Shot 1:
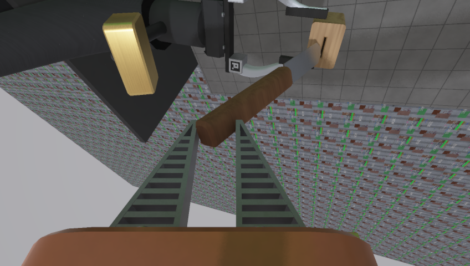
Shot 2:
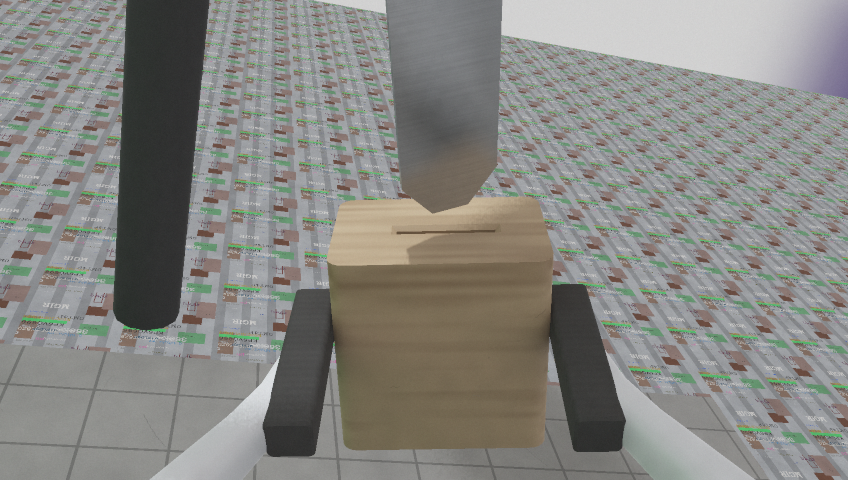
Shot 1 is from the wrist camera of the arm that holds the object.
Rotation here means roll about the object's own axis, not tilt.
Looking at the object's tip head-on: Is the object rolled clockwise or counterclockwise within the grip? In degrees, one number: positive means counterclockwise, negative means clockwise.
-18
